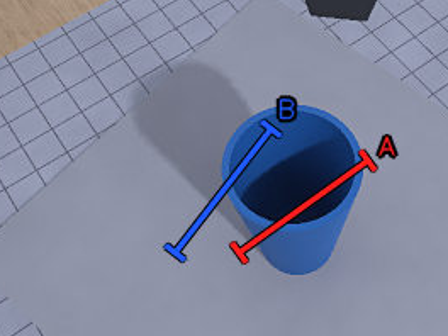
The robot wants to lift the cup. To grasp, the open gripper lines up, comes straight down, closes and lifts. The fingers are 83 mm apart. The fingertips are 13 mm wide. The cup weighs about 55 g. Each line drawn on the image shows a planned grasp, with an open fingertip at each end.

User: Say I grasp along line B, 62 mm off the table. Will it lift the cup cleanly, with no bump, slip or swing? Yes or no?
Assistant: No
